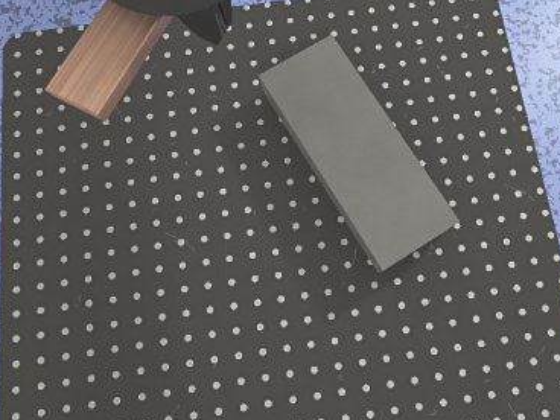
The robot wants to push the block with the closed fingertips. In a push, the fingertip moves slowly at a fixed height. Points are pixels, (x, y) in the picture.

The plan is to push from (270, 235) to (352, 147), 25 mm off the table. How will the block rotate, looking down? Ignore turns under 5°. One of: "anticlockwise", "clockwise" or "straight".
straight
